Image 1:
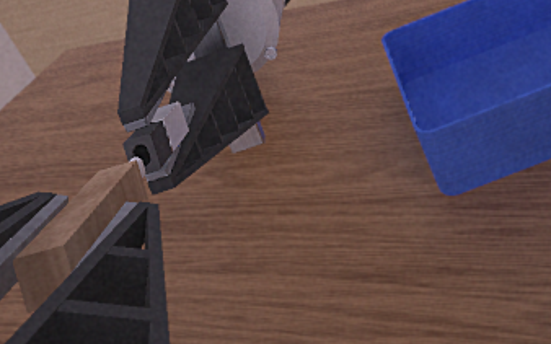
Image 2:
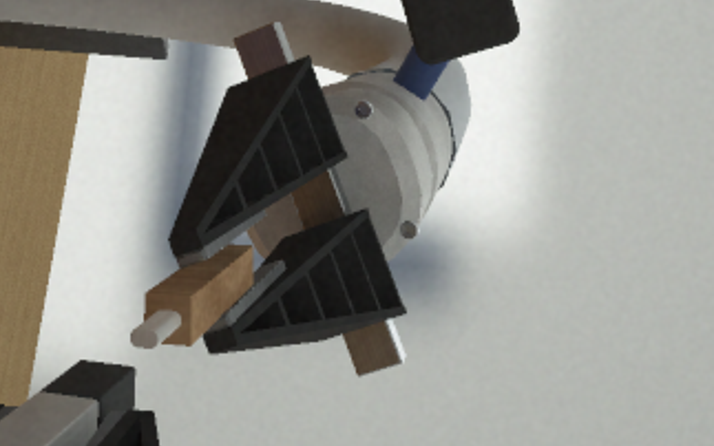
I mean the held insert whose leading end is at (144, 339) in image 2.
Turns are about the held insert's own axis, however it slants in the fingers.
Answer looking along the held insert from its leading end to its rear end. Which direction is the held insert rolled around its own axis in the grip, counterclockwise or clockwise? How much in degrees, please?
clockwise, 22 degrees
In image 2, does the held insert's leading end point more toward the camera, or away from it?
toward
